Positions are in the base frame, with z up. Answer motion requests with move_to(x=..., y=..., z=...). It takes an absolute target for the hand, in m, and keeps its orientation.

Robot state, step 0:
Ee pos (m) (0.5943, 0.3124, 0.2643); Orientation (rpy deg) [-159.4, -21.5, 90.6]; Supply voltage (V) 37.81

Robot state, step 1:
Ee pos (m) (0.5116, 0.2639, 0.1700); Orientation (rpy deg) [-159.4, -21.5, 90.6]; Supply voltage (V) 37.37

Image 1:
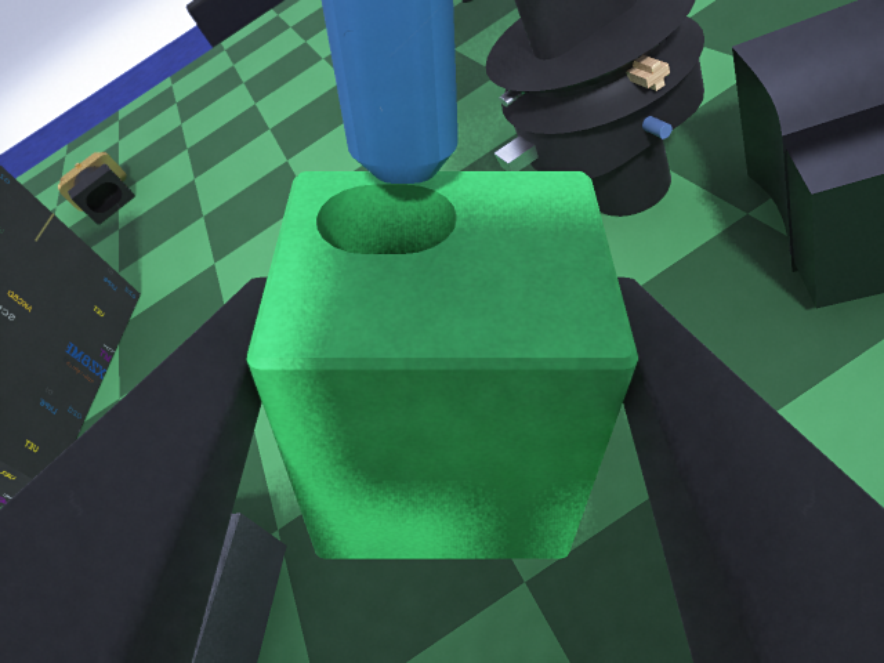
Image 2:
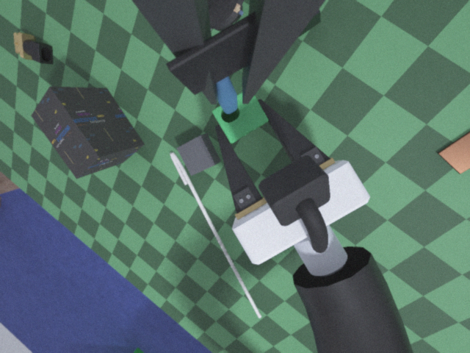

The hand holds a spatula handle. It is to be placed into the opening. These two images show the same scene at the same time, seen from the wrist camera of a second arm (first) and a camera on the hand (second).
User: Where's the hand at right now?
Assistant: (0.5116, 0.2639, 0.1700)
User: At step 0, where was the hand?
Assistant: (0.5943, 0.3124, 0.2643)
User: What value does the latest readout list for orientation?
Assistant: [-159.4, -21.5, 90.6]
